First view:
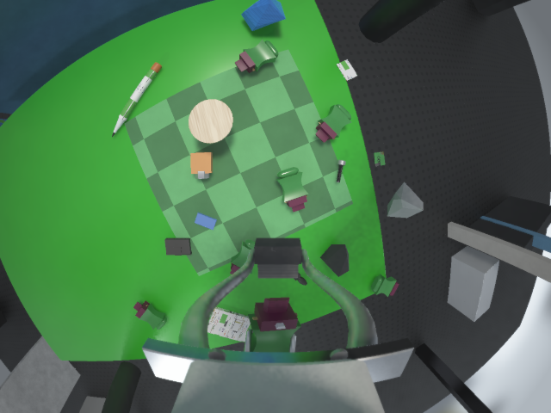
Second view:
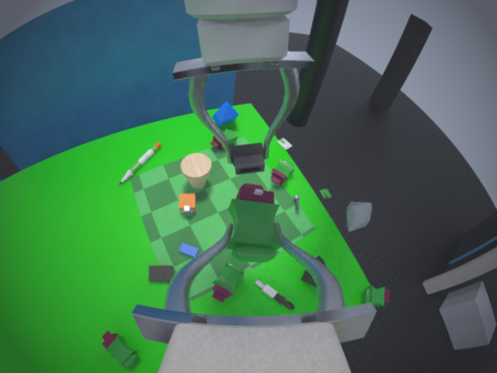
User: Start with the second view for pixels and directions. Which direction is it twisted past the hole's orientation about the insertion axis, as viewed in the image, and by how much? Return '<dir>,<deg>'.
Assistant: clockwise,16
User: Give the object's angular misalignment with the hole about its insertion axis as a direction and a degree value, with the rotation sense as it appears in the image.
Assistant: clockwise 16 deg
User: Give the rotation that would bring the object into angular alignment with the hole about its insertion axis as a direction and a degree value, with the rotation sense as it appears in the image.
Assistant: anticlockwise 16 deg
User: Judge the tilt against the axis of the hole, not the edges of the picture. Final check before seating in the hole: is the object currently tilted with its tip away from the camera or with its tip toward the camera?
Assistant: It is tilted with its tip 5° away from the camera.
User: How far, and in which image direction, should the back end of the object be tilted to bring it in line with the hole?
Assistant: 8° to the right
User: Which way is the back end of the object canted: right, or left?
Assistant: It's canted left.
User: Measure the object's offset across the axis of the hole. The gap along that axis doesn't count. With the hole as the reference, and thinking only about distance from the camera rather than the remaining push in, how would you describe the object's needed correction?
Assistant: Further from the camera
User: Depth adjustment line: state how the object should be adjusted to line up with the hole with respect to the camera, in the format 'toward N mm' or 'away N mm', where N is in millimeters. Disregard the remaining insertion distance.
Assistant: away 4.4 mm
